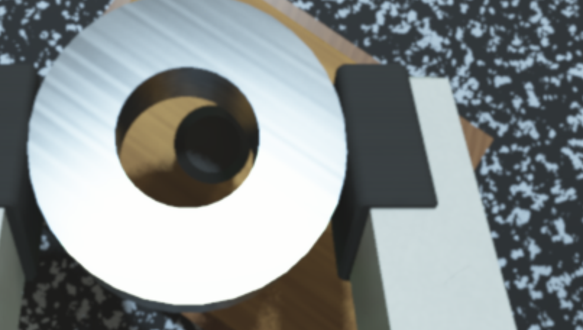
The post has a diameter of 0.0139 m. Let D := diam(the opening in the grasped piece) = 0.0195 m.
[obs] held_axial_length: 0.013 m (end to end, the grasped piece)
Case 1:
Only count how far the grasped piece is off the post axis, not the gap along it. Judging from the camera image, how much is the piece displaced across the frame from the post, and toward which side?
5 mm toward the left
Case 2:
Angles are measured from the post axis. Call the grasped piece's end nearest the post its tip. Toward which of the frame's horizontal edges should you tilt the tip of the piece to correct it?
Toward the top edge
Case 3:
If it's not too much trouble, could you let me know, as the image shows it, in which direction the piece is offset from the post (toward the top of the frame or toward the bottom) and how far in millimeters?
Toward the bottom of the frame, 2 mm
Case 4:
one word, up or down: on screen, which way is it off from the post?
down
